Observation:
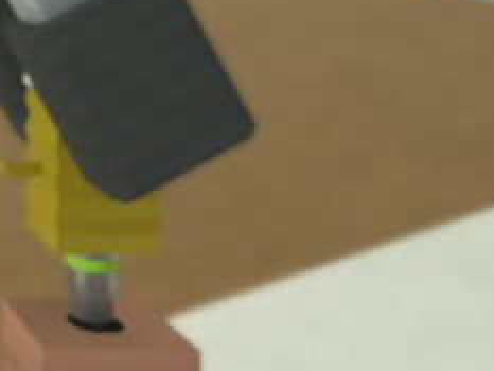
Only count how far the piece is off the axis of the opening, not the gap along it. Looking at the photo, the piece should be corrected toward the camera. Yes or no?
Yes
